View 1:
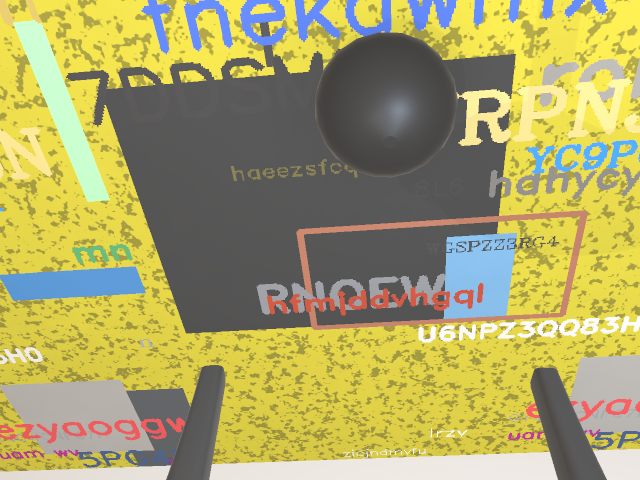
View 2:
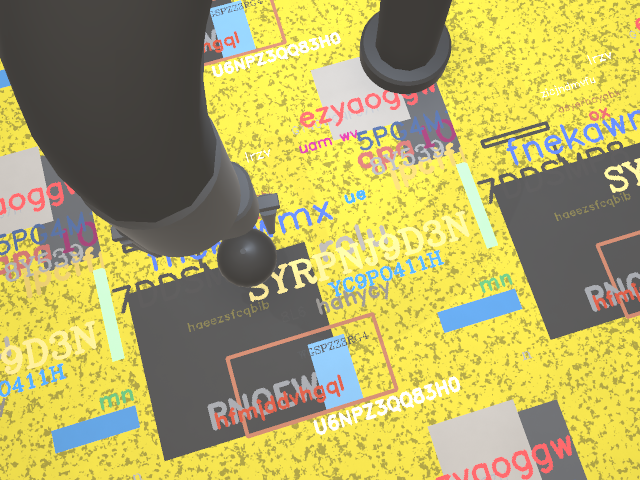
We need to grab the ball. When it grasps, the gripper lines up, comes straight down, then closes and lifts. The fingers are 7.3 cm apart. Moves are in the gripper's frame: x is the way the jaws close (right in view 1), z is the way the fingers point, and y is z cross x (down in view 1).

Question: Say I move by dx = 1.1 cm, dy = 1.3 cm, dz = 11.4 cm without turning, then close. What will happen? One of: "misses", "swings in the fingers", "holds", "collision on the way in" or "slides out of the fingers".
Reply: slides out of the fingers

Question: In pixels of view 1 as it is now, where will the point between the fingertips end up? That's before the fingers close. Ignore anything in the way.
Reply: (388, 165)
